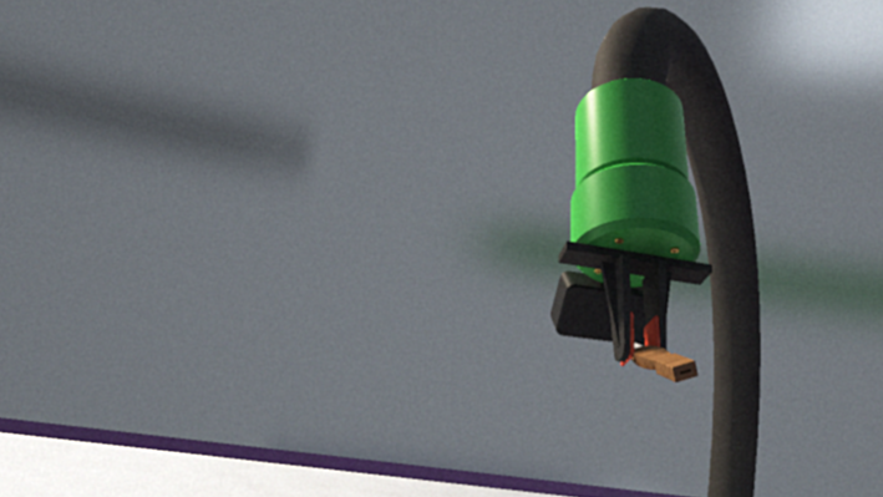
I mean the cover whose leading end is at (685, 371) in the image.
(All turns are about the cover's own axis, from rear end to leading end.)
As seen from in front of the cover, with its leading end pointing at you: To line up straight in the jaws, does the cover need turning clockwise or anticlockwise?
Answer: Clockwise
